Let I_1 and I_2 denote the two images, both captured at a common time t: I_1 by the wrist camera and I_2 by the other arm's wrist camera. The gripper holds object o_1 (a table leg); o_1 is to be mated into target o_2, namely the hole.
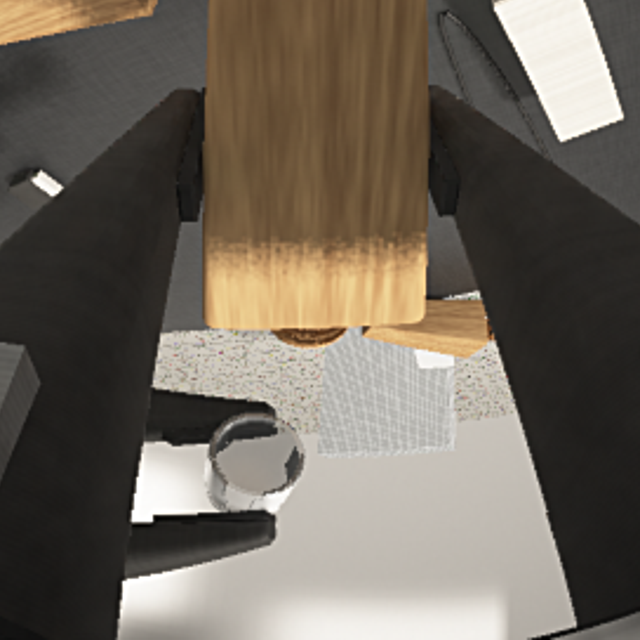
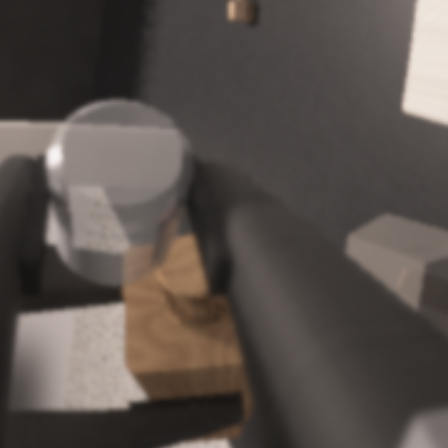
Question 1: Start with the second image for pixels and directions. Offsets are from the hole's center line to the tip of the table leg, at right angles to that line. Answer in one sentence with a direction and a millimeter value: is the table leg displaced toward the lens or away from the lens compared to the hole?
It is displaced 10.2 mm away from the lens.
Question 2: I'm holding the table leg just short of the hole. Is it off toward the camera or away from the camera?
It's off away from the camera.
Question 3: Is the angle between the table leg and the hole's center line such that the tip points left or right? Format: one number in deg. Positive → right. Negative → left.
-13.3
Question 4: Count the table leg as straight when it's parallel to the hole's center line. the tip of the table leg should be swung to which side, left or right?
right
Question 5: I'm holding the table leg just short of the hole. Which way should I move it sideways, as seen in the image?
Left.
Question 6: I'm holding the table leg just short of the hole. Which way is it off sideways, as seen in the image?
Right.
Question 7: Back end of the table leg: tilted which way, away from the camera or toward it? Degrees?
Toward the camera, 6.6°
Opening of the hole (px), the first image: (257, 453)
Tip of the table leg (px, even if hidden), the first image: (308, 319)
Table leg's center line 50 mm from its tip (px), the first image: (312, 71)
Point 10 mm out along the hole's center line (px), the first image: (263, 437)
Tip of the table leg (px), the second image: (192, 263)
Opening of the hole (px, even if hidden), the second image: (114, 231)
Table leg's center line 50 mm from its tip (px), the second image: (202, 359)
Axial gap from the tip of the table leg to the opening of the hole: 27.2 mm
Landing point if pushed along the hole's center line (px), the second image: (215, 200)
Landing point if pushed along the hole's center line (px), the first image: (285, 382)
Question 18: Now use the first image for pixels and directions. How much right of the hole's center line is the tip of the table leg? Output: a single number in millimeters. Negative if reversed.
0.0
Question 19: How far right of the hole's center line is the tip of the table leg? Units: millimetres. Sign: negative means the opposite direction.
0.0
